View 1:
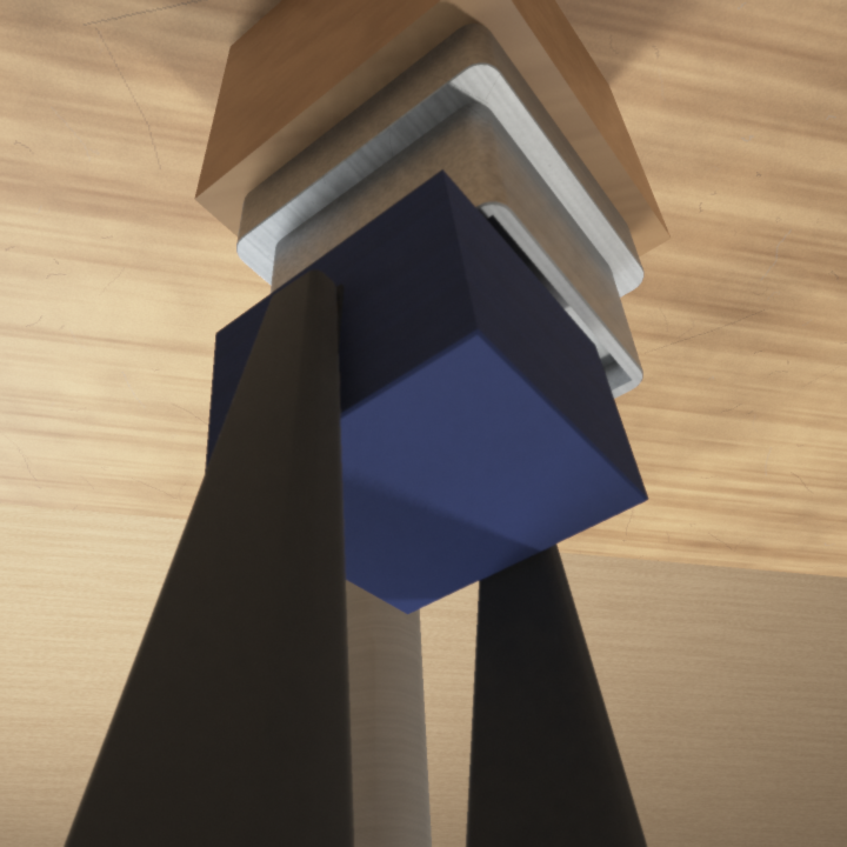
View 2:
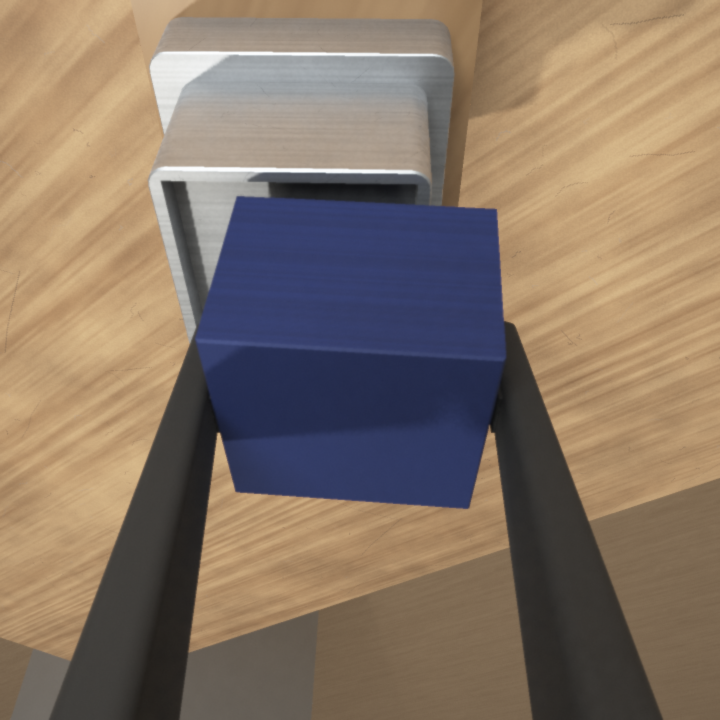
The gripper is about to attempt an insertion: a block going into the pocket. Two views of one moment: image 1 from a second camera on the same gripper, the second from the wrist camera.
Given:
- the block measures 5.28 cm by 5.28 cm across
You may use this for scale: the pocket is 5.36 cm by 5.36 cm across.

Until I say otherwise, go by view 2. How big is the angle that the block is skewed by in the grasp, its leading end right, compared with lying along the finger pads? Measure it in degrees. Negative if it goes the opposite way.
+5
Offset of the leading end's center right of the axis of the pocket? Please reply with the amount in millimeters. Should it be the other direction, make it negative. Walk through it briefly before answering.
Leading end at (364, 292), pocket at (297, 278)
Gap along the axis ≈ 4.1 mm
Pushed straight in, it lands at (365, 280)
Its miss has a component of 68.0 px right
Scale that way ≈ 4.27 px/mm
Offset = 68.0 / 4.27 = 15.9 mm
Final answer: +15.9
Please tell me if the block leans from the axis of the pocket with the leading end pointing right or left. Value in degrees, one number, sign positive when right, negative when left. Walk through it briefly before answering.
Leading end at (364, 292)
30 mm back along its center line: (354, 397)
If it were straight, that would be at (361, 393)
The difference has a component of 6.4 px left
At about 4.89 px/mm, that's 6.4 / 4.89 = 1.3 mm
Its tail end leans asin(1.3 / 30) = 2° that way, so its leading end points right
Final answer: +2
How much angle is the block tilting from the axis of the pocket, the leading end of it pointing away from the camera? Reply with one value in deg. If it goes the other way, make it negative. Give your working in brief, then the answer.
If it were straight, the block would be seen about 43° from end-on
It's seen about 46° from end-on
Its tail end leans 46 - 43 = 3° farther from the camera, so its leading end points closer to the camera
Final answer: -3
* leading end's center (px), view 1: (412, 337)
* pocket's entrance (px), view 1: (458, 368)
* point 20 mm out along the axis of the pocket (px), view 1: (465, 440)
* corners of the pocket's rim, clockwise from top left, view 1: (274, 357), (492, 214), (632, 380), (432, 482)
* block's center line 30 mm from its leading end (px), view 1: (429, 455)
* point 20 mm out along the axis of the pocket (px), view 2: (289, 341)
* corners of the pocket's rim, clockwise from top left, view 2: (160, 180), (418, 184), (406, 357), (202, 353)
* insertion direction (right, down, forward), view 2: [0.03, -0.75, 0.66]
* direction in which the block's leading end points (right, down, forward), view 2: [0.08, -0.77, 0.63]
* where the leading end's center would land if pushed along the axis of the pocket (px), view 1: (411, 323)
